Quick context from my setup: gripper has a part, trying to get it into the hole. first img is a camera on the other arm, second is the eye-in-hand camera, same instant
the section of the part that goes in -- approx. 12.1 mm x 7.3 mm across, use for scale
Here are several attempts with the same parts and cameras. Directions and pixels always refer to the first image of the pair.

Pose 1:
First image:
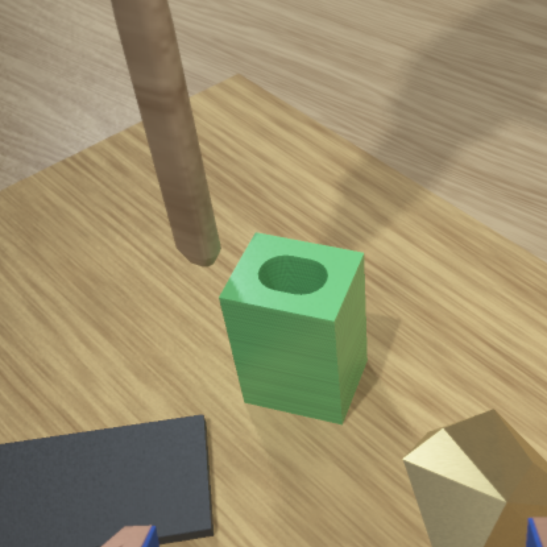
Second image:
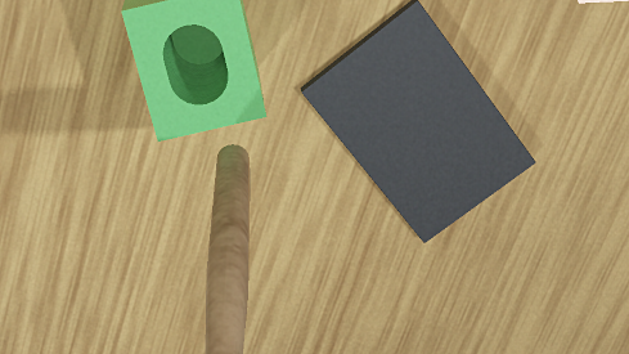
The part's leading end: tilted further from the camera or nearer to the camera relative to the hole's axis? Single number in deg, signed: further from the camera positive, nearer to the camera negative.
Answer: -3
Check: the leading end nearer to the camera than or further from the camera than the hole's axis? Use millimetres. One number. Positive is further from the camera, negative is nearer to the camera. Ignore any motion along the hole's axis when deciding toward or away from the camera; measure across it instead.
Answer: 9
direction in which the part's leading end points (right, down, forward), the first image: [0.01, 0.62, 0.78]
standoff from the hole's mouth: 2 mm

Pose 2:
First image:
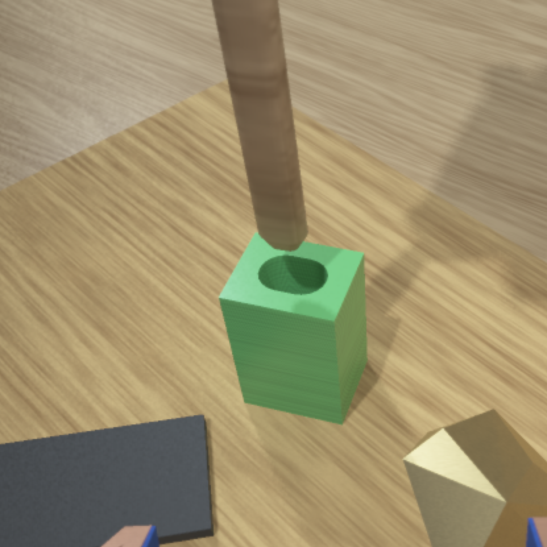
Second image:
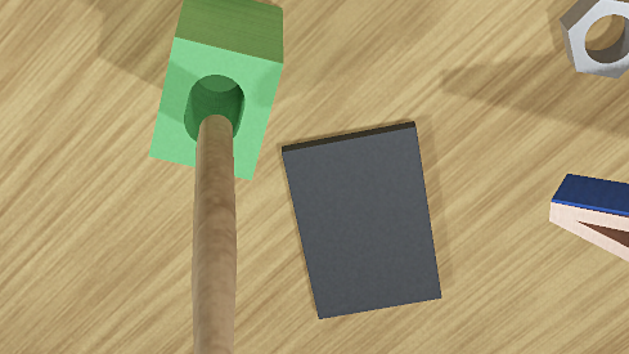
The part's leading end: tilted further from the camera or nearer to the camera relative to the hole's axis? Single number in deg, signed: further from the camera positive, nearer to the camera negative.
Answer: 3
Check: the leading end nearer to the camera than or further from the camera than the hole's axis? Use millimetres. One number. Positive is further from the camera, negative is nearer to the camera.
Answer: 0
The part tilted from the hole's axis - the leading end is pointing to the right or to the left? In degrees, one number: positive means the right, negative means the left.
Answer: 1
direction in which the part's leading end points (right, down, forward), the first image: [0.02, 0.54, 0.84]
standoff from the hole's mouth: 10 mm

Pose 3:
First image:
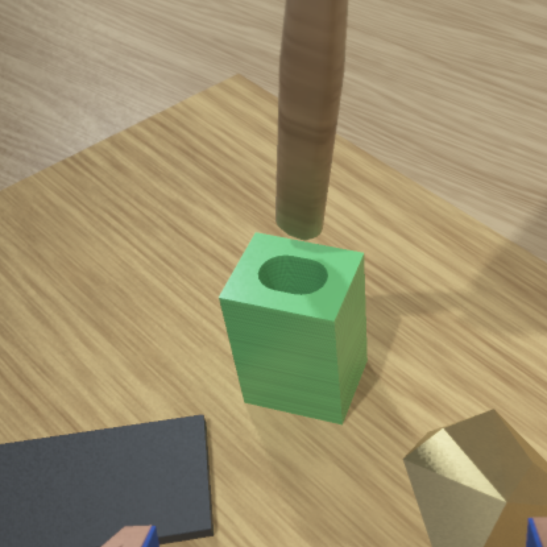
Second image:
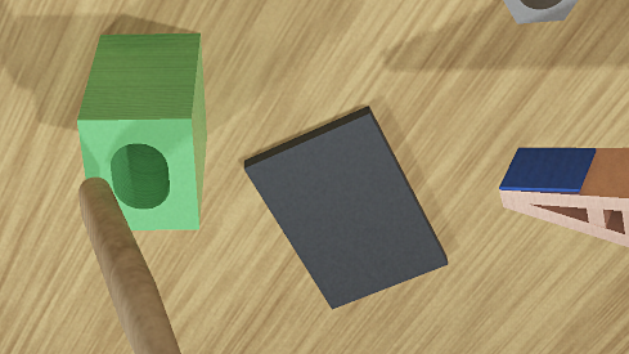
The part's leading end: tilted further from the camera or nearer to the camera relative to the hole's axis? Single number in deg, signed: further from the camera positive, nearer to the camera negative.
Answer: 21
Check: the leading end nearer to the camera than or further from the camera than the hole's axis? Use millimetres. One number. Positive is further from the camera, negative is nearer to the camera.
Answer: 10
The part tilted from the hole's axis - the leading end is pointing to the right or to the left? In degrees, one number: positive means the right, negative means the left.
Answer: -6
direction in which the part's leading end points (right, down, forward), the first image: [-0.15, 0.26, 0.95]
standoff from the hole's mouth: 5 mm
